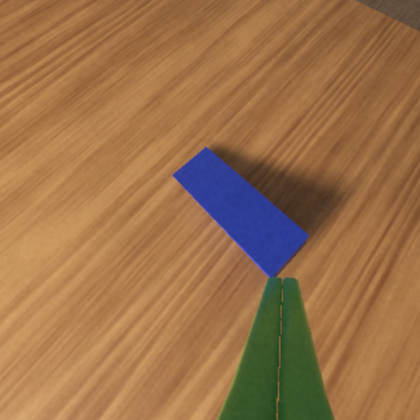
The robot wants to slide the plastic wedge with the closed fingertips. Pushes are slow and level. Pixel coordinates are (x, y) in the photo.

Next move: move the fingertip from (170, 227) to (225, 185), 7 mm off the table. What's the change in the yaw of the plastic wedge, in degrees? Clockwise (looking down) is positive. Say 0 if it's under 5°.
27
